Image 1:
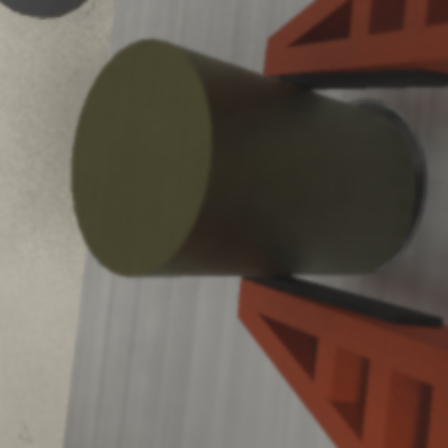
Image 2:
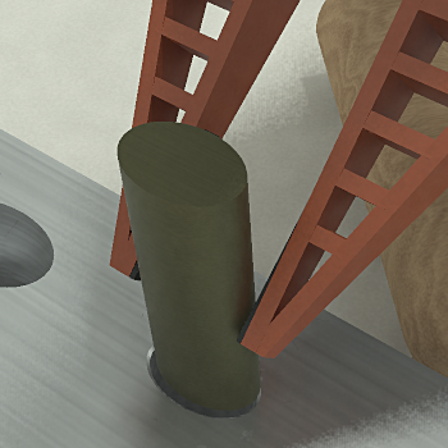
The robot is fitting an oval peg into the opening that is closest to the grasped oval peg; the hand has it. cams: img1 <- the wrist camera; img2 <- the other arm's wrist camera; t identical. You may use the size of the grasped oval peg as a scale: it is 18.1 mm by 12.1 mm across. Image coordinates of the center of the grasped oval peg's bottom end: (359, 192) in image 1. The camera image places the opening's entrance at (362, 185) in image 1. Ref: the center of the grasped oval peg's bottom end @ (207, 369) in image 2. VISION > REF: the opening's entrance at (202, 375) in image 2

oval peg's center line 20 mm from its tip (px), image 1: (286, 180)
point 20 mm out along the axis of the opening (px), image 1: (318, 179)
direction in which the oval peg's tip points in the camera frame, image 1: [0.59, 0.14, 0.80]
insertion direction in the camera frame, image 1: [0.48, 0.12, 0.87]
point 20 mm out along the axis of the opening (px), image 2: (205, 290)
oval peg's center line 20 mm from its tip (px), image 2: (198, 294)
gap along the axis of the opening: 2 mm
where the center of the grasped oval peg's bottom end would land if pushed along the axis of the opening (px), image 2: (207, 377)
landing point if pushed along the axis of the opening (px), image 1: (362, 193)
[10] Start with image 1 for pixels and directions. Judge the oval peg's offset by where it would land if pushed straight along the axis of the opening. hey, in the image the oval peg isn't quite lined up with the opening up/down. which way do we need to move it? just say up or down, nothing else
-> up
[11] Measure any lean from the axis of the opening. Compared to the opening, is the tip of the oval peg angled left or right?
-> Right.
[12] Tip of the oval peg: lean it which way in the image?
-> Left
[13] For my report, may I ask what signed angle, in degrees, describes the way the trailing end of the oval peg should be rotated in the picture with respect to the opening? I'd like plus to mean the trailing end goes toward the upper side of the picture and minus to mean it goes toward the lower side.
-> -2°
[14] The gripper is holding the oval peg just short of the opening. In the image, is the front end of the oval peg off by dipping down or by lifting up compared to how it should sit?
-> down
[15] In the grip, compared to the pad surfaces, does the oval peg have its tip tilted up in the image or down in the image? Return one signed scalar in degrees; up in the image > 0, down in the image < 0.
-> -1
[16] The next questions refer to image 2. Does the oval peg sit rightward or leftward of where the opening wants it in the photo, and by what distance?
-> Rightward, 1 mm
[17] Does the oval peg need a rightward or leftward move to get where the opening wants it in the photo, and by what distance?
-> Leftward, 1 mm
